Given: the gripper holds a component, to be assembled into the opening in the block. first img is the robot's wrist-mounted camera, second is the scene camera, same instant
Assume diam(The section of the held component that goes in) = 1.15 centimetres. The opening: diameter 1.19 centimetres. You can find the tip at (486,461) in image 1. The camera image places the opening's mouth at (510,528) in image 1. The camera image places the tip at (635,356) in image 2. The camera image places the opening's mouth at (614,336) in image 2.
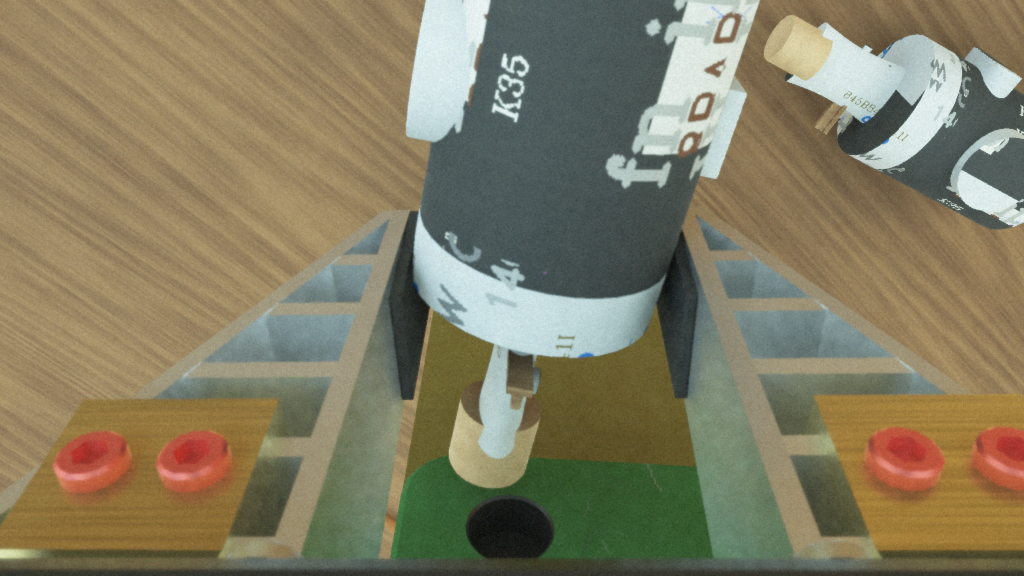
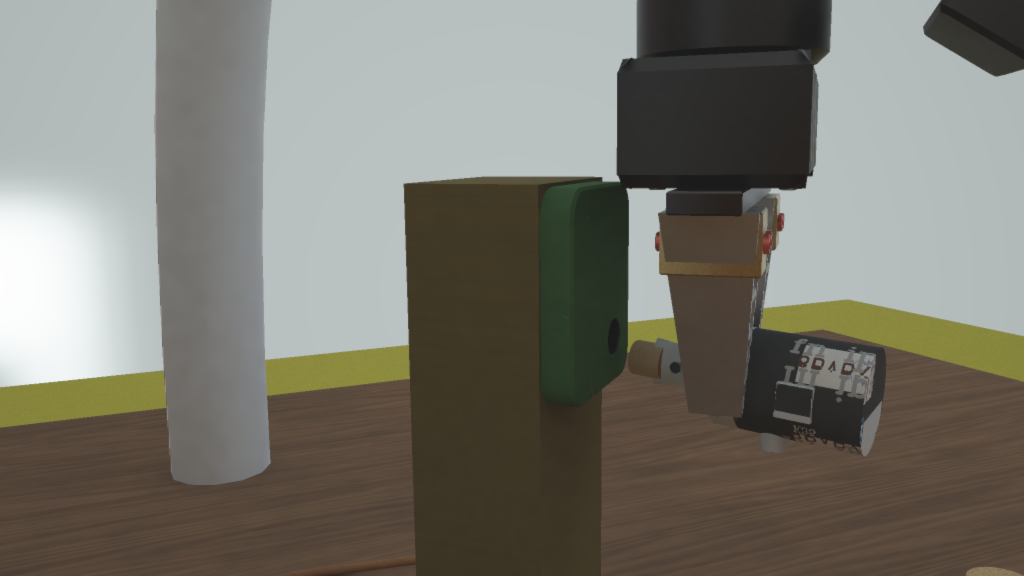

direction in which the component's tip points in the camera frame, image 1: [-0.20, 0.84, 0.50]
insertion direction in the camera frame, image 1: [-0.05, 0.83, 0.55]
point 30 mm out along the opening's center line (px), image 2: (705,344)
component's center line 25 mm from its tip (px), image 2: (707,370)
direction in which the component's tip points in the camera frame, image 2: [-0.84, -0.13, 0.53]
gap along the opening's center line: 6 mm
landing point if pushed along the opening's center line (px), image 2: (617,355)
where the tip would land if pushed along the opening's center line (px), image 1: (485,490)

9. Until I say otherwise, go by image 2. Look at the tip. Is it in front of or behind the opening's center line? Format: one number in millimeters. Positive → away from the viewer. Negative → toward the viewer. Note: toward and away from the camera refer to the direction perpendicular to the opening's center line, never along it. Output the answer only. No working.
5

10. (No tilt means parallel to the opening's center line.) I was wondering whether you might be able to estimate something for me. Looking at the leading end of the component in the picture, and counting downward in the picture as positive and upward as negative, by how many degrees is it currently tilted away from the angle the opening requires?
-5°

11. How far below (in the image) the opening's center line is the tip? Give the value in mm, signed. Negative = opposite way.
6

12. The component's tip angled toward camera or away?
away

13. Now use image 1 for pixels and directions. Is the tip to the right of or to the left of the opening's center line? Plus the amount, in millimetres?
4 mm left

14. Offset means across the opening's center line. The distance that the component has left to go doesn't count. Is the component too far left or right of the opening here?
left
